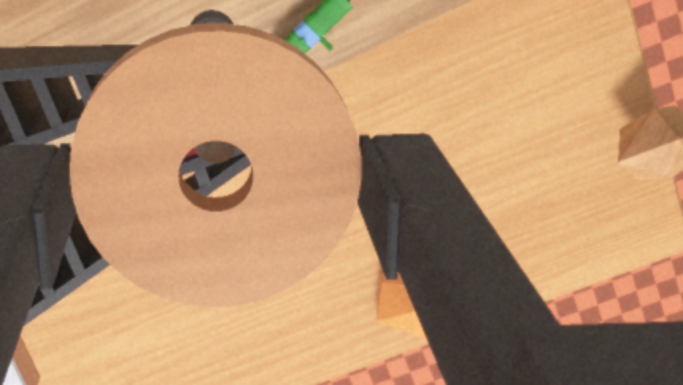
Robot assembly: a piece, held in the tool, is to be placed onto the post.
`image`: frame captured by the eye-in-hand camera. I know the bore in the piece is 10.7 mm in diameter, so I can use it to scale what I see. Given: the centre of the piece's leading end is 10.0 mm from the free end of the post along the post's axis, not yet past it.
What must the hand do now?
It's lined up and straight, so guide it straight on.

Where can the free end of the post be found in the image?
[215, 143]

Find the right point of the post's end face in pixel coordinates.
[236, 142]

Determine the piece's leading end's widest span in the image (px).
280 px

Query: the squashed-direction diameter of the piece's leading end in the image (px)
265 px

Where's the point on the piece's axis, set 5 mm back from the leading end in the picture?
[215, 174]

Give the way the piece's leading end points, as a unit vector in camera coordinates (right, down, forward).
[-0.02, -0.38, 0.92]

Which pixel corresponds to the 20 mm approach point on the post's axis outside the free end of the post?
[216, 187]

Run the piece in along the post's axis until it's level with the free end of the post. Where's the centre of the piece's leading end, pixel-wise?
[214, 142]

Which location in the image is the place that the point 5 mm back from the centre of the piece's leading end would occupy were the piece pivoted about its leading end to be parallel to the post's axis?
[215, 174]
